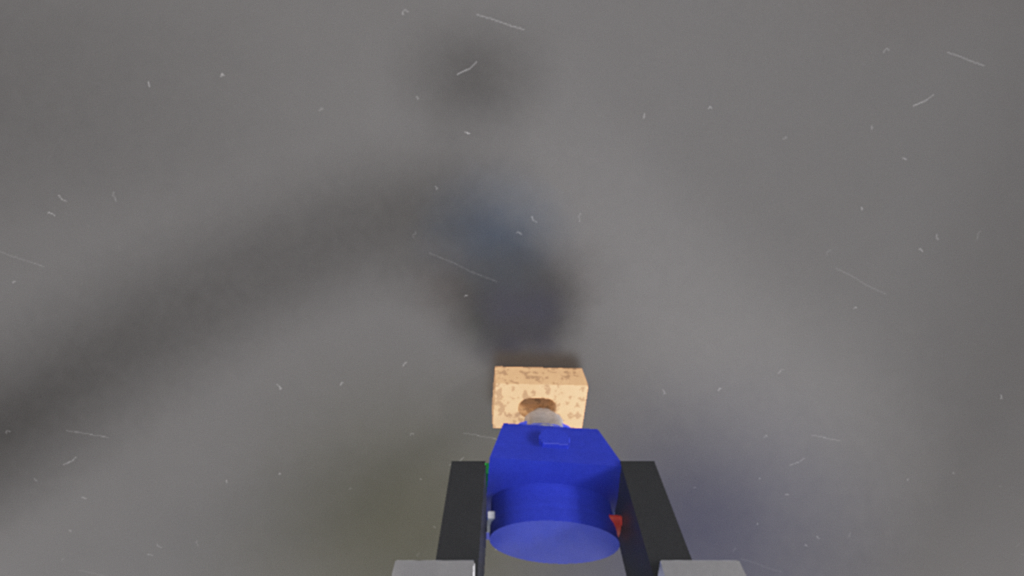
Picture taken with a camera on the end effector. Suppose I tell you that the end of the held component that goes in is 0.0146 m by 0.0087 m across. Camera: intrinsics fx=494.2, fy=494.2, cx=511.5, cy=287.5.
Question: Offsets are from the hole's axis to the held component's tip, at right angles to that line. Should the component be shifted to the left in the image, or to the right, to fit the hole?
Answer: It should be shifted to the left.

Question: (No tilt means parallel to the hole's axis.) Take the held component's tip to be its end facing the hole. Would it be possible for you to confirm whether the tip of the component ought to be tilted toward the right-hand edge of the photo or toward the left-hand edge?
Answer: It ought to be tilted toward the left-hand edge.

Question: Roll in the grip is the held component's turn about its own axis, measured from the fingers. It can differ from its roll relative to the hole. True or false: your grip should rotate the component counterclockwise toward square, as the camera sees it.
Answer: True
